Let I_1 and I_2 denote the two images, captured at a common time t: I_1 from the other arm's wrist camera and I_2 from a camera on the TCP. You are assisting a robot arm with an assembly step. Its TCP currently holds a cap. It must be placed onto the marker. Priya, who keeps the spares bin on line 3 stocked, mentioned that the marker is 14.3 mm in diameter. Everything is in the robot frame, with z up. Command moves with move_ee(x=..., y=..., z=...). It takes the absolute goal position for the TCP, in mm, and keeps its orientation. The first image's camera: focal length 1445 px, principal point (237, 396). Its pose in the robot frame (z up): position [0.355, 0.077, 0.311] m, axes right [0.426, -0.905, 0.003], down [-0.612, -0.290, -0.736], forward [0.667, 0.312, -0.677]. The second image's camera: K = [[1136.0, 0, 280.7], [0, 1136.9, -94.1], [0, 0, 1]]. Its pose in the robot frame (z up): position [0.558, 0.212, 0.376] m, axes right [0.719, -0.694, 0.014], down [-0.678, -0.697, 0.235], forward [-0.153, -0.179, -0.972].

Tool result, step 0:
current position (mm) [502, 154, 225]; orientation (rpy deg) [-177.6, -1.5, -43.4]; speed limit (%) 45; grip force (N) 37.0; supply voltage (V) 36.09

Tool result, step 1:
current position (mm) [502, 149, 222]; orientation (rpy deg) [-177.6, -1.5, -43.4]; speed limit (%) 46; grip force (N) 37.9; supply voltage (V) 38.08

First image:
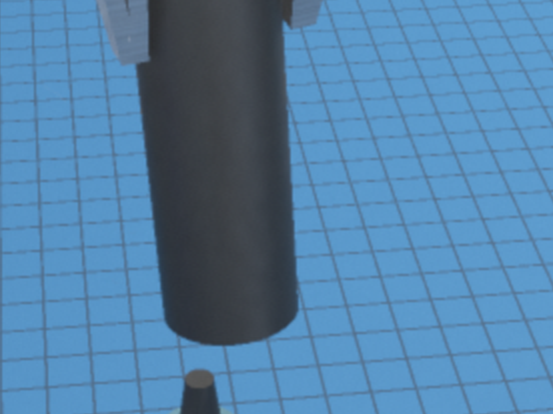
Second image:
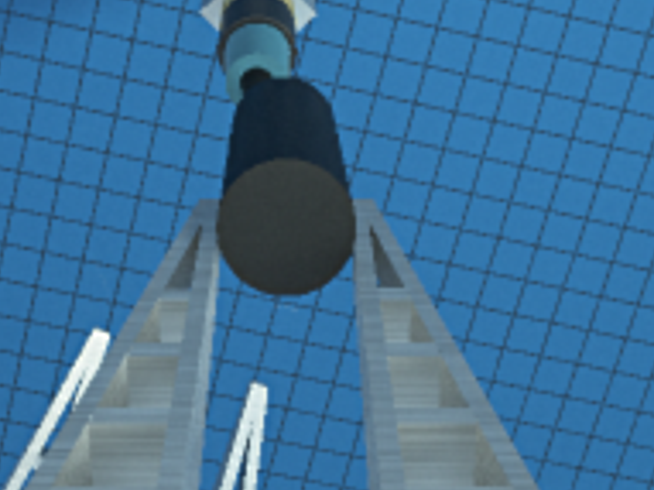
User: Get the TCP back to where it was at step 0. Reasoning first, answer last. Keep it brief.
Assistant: Now at [502, 149, 222]
Move by [0, 5, 3]
x: 502 + 0 = 502
y: 149 + 5 = 154
z: 222 + 3 = 225
Answer: move_ee(x=502, y=154, z=225)
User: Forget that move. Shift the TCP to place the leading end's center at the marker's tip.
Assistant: move_ee(x=498, y=152, z=211)
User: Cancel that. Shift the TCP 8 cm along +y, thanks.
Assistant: move_ee(x=502, y=229, z=222)
